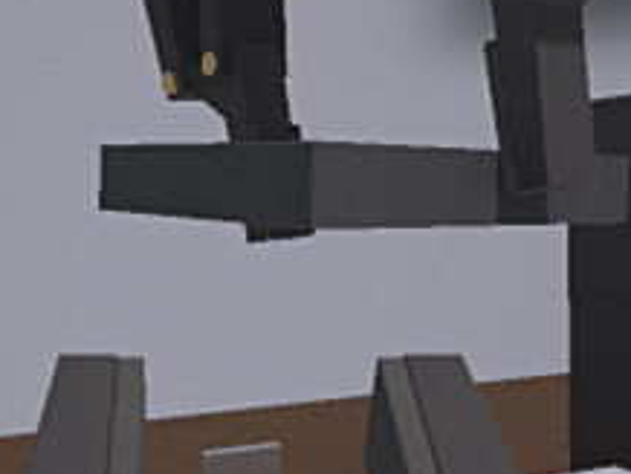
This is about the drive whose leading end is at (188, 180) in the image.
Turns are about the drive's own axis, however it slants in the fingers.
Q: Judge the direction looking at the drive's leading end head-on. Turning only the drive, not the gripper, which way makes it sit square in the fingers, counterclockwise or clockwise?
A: Counterclockwise
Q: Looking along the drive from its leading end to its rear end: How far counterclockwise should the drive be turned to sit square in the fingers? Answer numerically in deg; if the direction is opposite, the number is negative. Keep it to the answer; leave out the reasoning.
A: +11.2
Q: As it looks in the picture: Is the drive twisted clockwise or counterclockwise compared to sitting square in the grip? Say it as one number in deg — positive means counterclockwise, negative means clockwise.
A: -11.2
